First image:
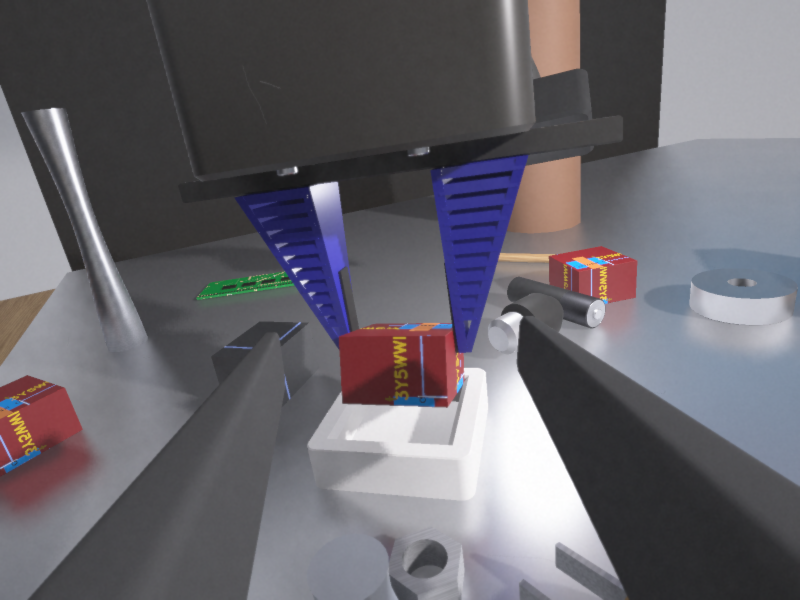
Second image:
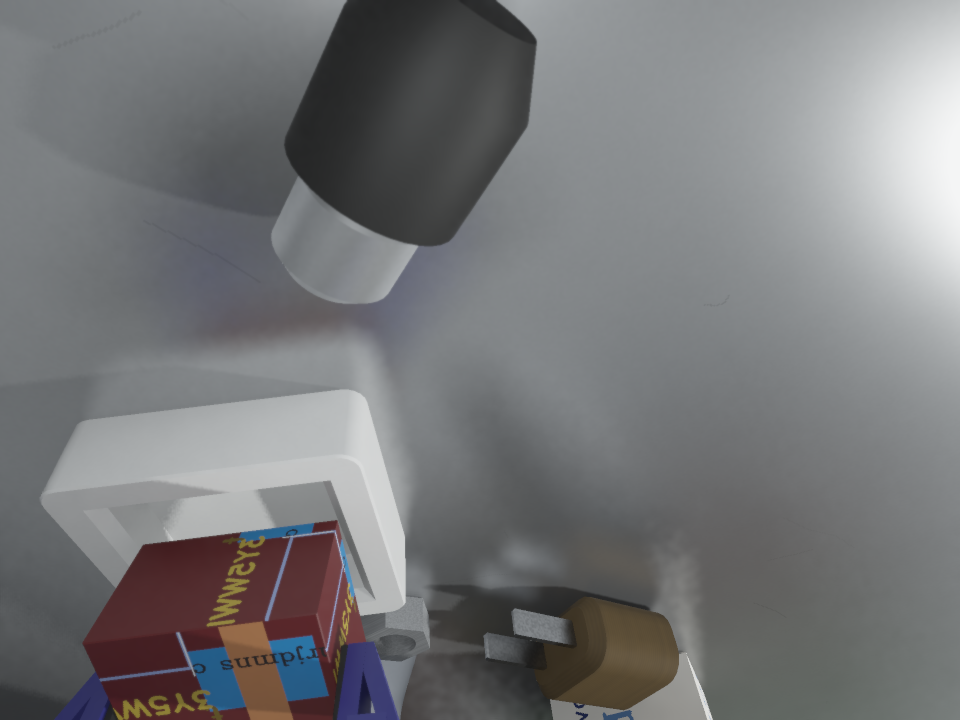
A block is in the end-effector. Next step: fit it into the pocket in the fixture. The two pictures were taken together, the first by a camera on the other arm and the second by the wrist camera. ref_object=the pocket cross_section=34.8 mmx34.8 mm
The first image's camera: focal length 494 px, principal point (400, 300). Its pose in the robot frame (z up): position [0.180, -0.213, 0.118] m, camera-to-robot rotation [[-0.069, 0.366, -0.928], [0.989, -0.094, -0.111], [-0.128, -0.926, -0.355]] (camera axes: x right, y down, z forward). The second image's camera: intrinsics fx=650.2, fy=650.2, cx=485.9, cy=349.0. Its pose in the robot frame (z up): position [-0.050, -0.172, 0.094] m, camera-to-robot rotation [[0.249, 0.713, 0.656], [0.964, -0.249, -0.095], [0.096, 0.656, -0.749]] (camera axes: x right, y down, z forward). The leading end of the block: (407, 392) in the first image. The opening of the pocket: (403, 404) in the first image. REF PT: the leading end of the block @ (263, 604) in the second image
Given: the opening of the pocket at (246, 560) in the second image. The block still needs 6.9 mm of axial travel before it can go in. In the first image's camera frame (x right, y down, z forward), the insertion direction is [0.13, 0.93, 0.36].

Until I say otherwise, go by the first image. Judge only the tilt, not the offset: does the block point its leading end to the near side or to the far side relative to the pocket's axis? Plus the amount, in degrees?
Near side, 17°
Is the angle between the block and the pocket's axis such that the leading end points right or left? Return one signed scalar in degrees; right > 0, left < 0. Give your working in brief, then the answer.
Leading end at (407, 392)
20 mm back along its center line: (404, 329)
If it were straight, that would be at (399, 335)
The difference has a component of 6.4 px right
At about 3.25 px/mm, that's 6.4 / 3.25 = 2.0 mm
Its tail end leans asin(2.0 / 20) = 6° that way, so its leading end points left
Answer: -6
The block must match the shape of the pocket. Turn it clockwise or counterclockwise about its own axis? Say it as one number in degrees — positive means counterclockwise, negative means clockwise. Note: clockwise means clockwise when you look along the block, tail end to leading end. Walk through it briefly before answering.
Across its leading end, its midline runs from (360, 390) to (457, 393)
Matched to the pocket, that would run from (360, 390) to (457, 393)
So it's rolled about 0°
Answer: 0
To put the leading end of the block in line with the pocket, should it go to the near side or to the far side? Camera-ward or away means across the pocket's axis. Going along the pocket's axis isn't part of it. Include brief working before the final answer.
The first image: leading end at (407, 392), pocket at (403, 404)
The second image: leading end at (263, 604), pocket at (246, 560)
Let g be the gap along the axis, d the offset away from the first image's camera, and s the offset to the right in the first image
s ≈ 2.0 mm
In the first image it looks 3.6 mm out along the axis: 0.84 g + 0.54 d = 3.6
In the second image it looks 6.8 mm out along the axis: 0.86 g - 0.38 d - 0.34 s = 6.8
Solving: g = 6.9 mm, d = -4.1 mm
Answer: Far side
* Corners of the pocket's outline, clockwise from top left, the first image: (369, 376), (462, 378), (446, 440), (335, 434)
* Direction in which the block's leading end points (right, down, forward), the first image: [0.04, 1.00, 0.06]
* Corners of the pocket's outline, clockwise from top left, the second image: (101, 516), (321, 489), (364, 596), (185, 619)
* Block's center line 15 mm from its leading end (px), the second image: (239, 679)
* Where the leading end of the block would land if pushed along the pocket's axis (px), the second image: (269, 568)
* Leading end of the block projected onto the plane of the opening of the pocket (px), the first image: (410, 410)
